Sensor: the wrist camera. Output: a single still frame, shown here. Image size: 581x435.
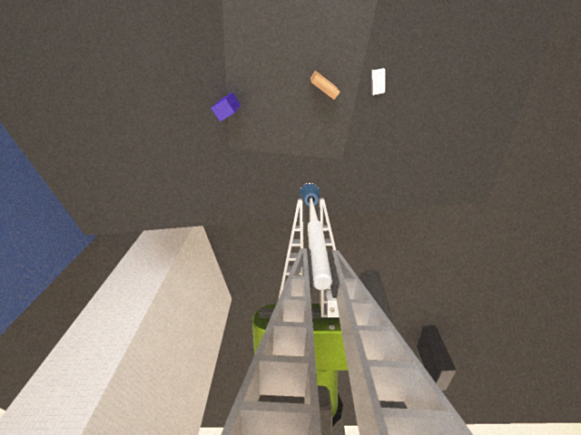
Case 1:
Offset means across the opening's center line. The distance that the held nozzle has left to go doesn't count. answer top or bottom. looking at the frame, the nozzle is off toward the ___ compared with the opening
top
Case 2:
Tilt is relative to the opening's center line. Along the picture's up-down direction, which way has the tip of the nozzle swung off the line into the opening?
Upward
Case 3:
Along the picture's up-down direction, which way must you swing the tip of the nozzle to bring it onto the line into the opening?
Downward
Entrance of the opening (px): (311, 199)
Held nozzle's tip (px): (310, 198)
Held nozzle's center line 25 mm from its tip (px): (312, 210)
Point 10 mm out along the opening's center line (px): (311, 201)
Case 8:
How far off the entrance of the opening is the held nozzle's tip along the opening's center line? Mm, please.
Can't tell exactly when looking along the axis: about 0 to 12 mm. A side view would help.
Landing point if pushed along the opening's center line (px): (310, 198)
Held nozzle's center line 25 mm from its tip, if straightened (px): (311, 201)
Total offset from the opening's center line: 1.4 mm
